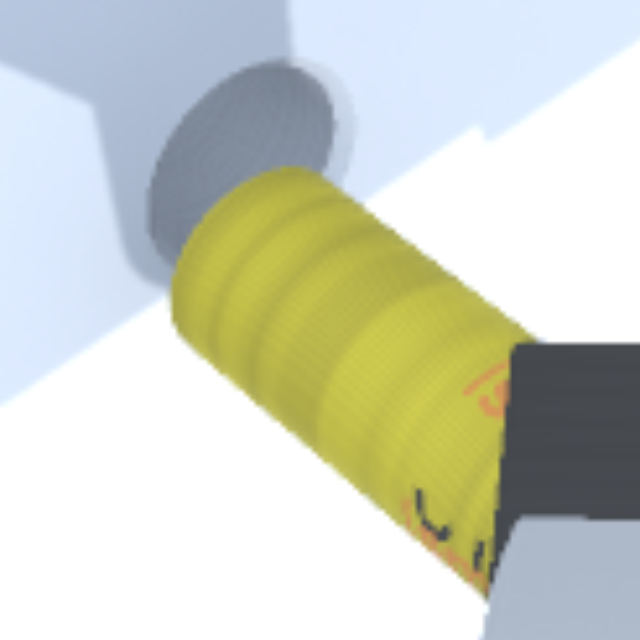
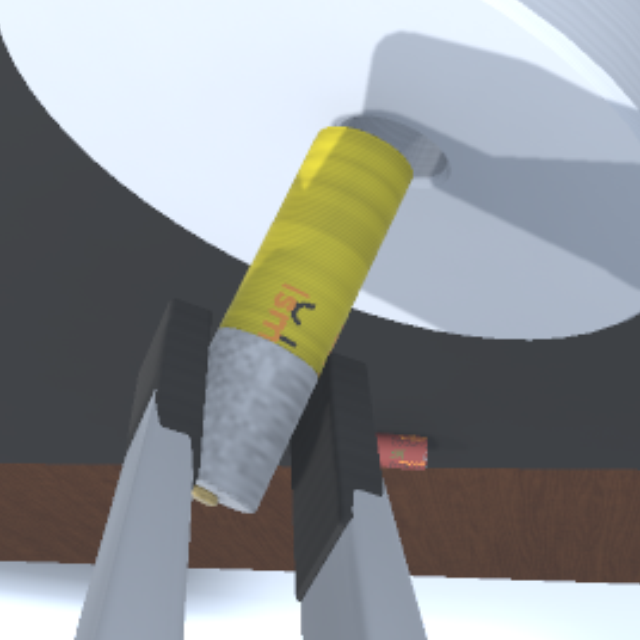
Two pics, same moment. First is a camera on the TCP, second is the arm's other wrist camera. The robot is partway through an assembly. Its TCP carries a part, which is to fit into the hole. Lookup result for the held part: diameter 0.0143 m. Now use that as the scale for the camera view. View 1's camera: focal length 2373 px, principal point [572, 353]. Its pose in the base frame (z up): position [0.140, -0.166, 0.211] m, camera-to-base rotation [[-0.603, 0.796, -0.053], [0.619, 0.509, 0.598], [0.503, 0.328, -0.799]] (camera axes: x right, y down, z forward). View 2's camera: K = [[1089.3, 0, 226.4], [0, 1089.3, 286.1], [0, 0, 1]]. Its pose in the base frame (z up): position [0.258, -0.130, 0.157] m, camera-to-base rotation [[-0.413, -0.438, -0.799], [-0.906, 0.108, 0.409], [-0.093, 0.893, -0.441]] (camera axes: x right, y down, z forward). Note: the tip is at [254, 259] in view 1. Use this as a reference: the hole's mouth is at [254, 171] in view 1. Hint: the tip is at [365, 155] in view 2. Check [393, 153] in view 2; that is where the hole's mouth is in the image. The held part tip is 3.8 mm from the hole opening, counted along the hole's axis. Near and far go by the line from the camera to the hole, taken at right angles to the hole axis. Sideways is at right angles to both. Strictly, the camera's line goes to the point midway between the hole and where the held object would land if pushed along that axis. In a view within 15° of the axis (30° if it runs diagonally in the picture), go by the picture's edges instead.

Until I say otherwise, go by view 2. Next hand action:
Swing the part's back end 2 degrees towards the camera, pivoting on its tip. Move the part 3.4 mm right and 3.2 mm away from the camera. Then push it straight in.
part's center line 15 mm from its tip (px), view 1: [402, 378]
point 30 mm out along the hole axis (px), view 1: [548, 415]
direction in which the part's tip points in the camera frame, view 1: [-0.69, -0.51, 0.52]
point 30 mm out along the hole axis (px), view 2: [307, 339]
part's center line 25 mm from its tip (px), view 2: [287, 314]
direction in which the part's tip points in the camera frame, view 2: [0.44, -0.86, 0.27]
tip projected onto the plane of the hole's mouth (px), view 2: [376, 132]
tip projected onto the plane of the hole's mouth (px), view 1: [221, 231]
